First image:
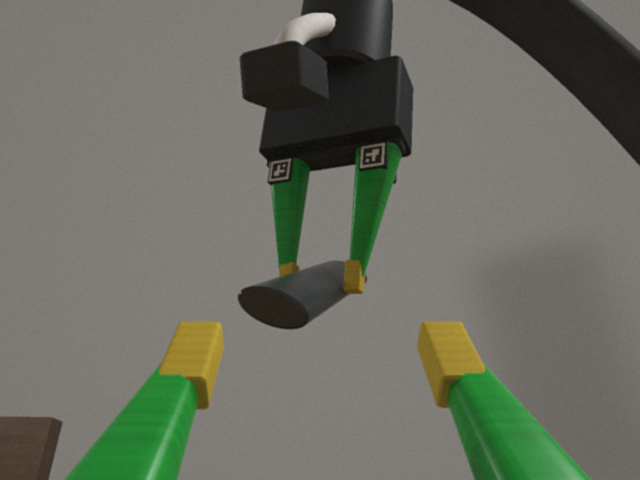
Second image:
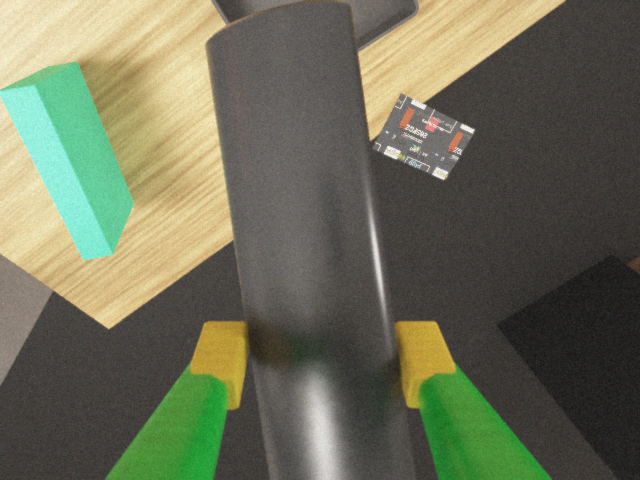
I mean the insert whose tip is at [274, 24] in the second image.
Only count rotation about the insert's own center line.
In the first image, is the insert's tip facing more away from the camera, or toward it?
toward
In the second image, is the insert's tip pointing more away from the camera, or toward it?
away
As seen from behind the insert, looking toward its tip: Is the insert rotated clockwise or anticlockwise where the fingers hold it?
anticlockwise
